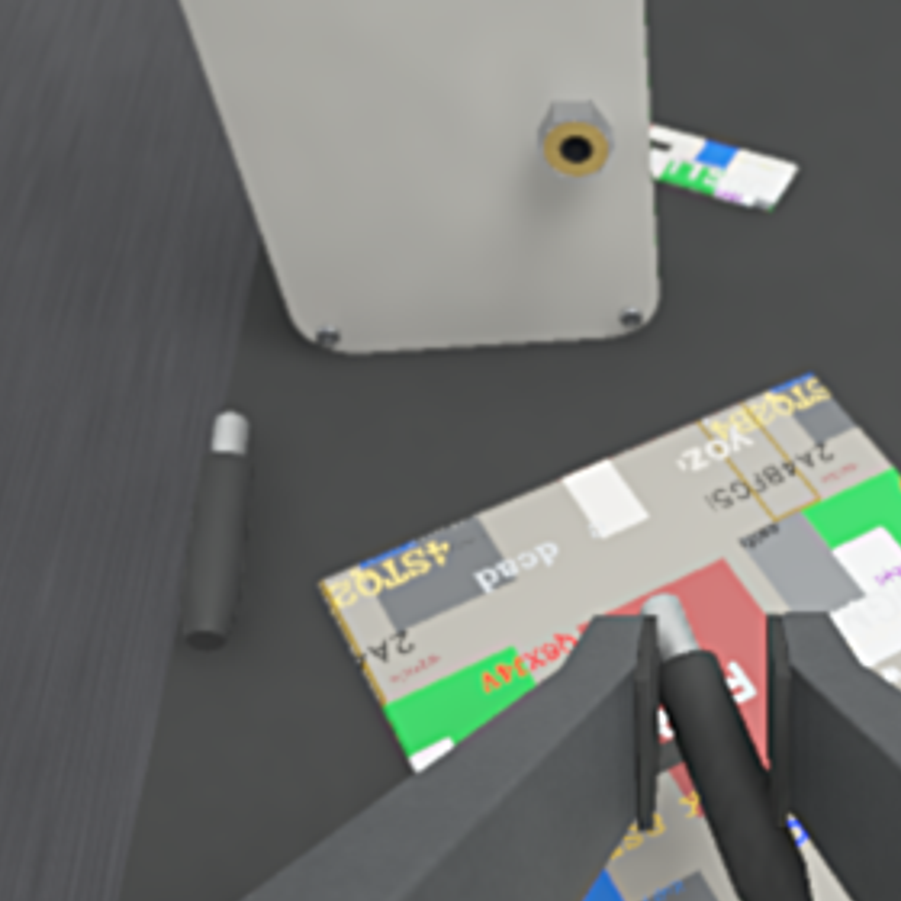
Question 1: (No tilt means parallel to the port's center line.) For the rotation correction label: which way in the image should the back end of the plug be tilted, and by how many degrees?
Left, 14°
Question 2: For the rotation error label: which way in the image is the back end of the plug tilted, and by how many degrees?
Right, 14°
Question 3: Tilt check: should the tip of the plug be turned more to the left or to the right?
right
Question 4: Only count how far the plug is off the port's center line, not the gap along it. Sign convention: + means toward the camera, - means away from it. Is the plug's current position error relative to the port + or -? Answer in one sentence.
The error is -.
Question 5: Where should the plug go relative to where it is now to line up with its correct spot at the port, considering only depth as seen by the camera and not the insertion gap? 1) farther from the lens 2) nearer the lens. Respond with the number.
2
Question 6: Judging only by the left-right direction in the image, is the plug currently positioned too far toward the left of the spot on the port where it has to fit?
No
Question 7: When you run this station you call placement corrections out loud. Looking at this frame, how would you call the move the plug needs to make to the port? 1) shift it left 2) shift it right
1
